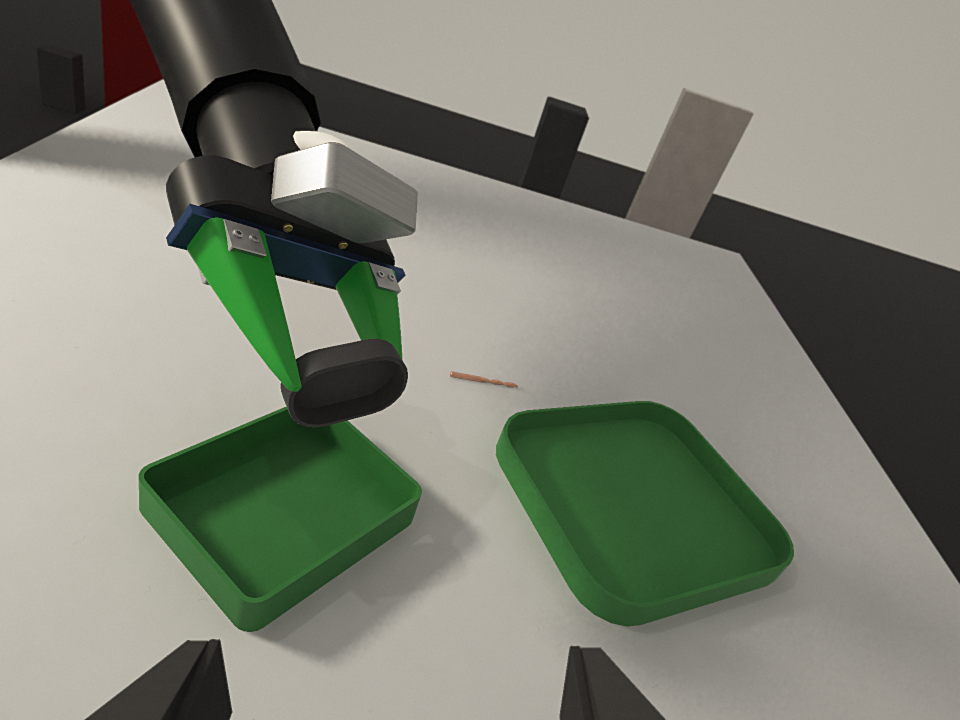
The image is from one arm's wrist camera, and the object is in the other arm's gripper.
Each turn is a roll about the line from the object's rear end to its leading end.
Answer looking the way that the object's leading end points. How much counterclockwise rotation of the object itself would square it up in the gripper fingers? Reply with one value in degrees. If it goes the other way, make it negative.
30
